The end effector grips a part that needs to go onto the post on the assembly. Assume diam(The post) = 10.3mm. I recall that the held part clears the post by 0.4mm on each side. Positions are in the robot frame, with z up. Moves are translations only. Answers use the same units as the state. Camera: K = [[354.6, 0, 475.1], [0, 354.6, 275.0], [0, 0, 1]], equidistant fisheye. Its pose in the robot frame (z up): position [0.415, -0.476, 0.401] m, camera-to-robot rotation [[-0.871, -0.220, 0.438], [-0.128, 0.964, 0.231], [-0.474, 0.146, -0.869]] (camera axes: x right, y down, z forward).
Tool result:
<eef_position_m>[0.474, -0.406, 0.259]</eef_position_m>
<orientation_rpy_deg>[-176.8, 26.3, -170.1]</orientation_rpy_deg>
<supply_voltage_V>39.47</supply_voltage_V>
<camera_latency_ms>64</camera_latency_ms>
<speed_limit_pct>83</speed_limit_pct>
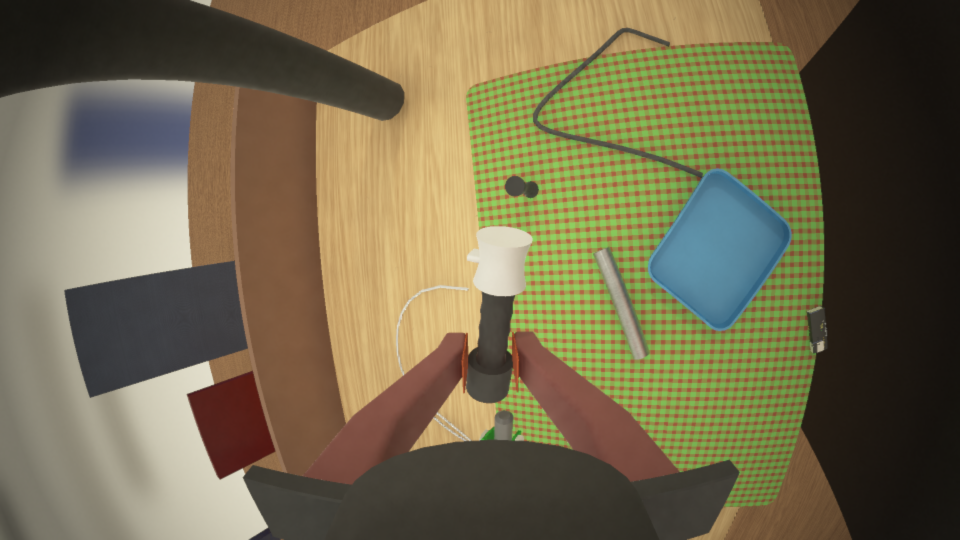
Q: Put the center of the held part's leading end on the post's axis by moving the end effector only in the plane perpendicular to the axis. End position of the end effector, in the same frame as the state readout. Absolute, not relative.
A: [0.466, -0.407, 0.256]
